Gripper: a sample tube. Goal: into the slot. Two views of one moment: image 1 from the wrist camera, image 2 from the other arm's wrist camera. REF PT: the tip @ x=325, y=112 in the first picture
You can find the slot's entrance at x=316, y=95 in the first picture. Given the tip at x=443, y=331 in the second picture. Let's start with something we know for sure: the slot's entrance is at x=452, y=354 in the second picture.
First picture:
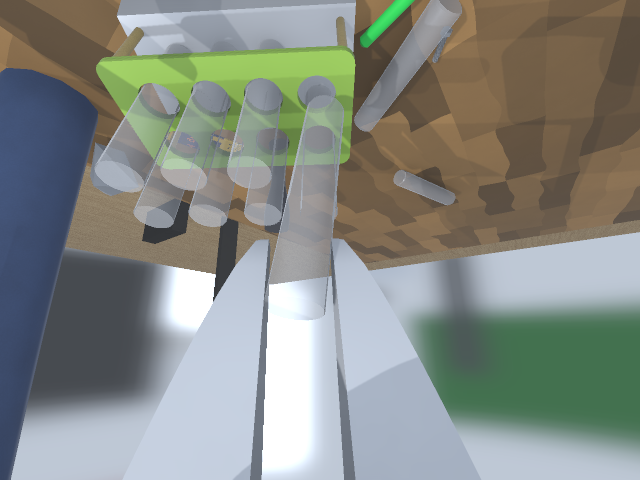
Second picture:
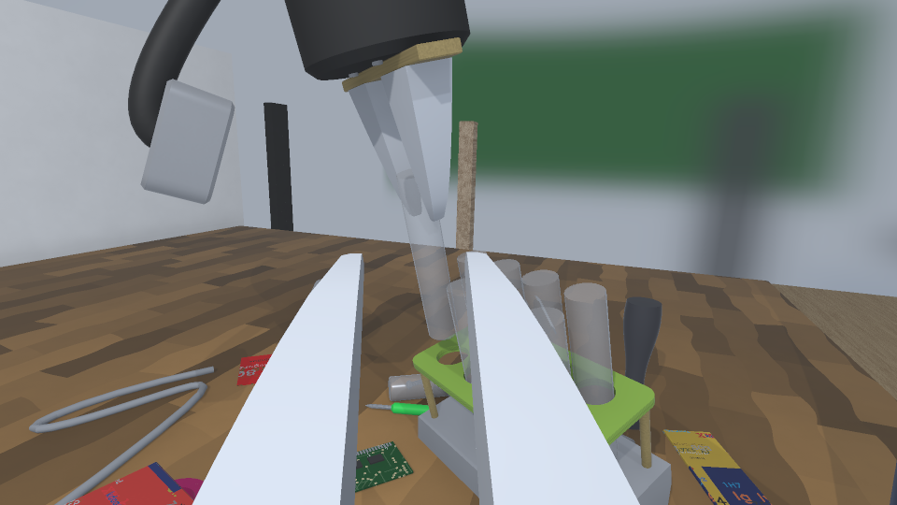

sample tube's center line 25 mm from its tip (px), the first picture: x=320, y=144
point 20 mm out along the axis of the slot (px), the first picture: x=316, y=118
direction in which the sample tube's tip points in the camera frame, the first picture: [0.11, -0.82, 0.56]
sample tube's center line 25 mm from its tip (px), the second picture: x=437, y=298
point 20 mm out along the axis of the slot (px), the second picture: x=446, y=327
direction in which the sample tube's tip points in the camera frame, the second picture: [0.16, 0.88, 0.45]
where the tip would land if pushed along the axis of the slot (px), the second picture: x=448, y=352
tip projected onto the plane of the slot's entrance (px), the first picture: x=325, y=95
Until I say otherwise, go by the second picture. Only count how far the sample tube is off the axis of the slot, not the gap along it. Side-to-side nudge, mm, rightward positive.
2.1 mm
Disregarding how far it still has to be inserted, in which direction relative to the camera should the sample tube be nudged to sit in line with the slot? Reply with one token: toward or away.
toward
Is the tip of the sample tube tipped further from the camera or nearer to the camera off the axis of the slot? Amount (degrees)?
further, 5.8°
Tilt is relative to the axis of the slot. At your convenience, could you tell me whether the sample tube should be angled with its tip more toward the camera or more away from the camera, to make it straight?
Toward
